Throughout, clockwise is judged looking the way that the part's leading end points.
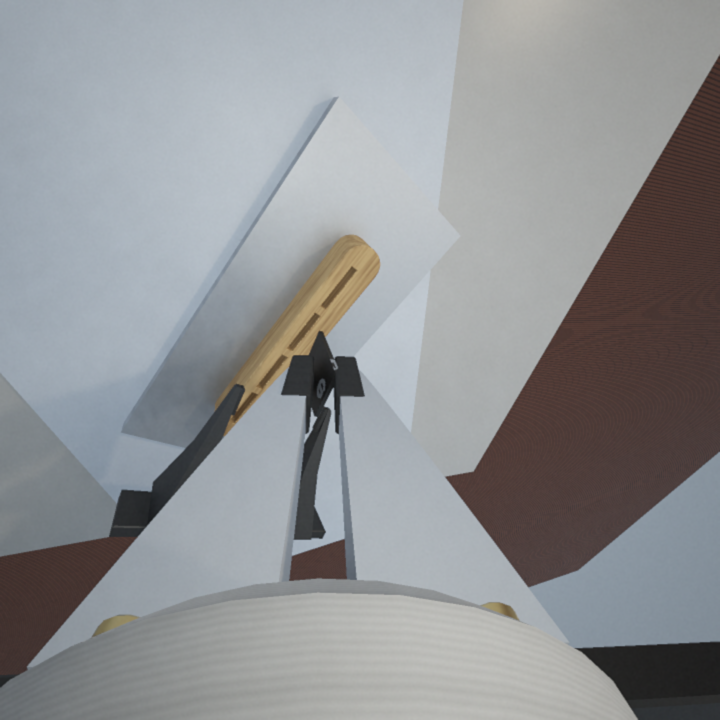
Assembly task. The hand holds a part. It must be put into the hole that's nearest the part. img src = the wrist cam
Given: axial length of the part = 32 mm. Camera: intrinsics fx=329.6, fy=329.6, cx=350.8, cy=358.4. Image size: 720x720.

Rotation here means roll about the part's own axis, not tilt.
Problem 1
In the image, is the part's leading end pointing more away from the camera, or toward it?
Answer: Away
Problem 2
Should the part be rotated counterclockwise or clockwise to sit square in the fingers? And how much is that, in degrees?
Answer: Counterclockwise, 20 degrees
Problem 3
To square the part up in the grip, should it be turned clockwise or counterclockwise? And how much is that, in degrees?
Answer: Counterclockwise, 20 degrees
